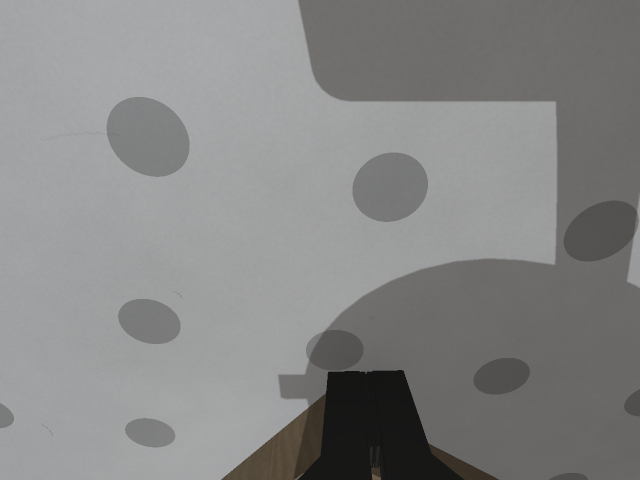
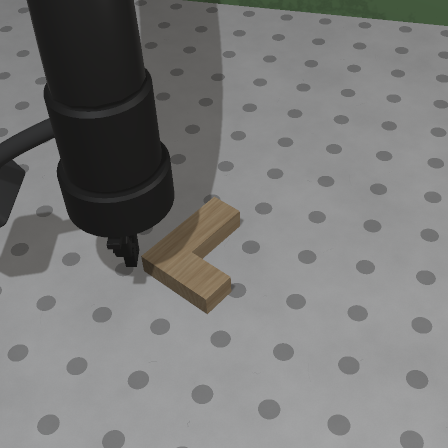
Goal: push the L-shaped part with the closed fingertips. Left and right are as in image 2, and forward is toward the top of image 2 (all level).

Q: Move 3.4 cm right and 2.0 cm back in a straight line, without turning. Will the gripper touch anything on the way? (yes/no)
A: yes
